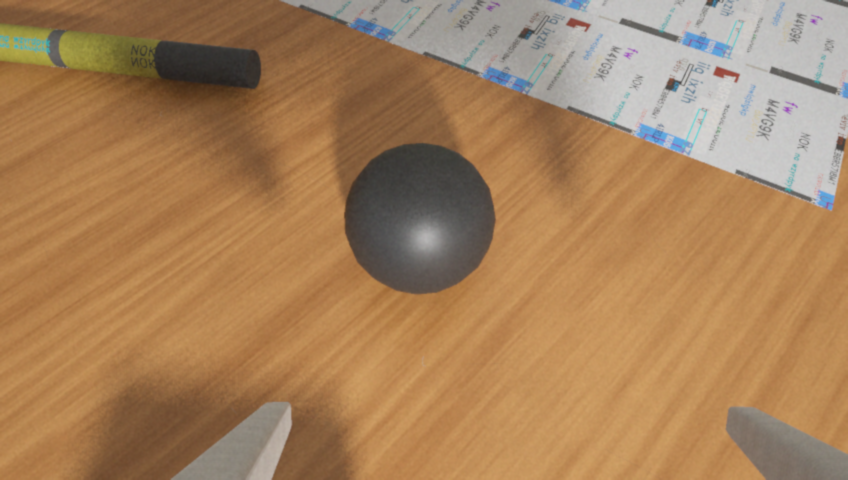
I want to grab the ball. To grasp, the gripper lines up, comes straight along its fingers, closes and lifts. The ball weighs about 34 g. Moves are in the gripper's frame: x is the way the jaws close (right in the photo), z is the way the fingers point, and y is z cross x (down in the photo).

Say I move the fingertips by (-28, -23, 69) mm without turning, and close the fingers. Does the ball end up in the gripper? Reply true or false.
true

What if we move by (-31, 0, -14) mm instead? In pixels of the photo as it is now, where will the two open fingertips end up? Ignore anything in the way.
(99, 452) and (594, 457)

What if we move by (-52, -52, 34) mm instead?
(101, 148) and (465, 152)
